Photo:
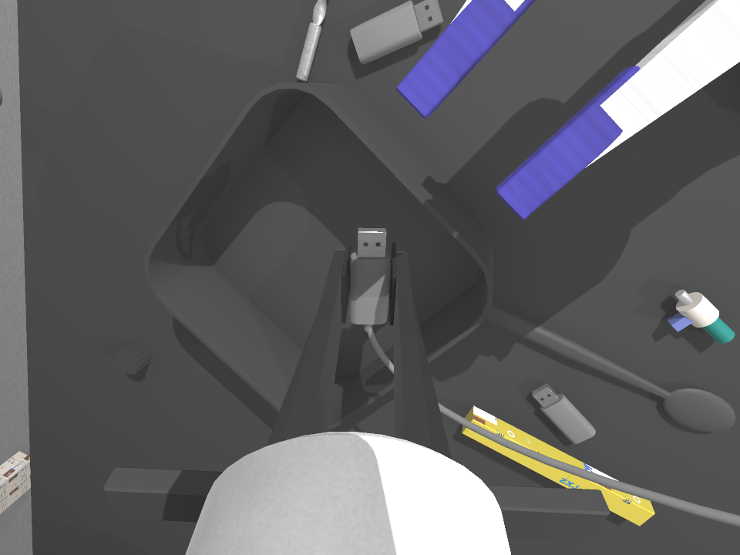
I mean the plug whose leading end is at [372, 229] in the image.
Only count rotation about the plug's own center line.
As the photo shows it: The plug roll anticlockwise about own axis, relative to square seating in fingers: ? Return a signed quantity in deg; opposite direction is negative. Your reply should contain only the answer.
5

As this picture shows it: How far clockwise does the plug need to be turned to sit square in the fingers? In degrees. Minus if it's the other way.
5
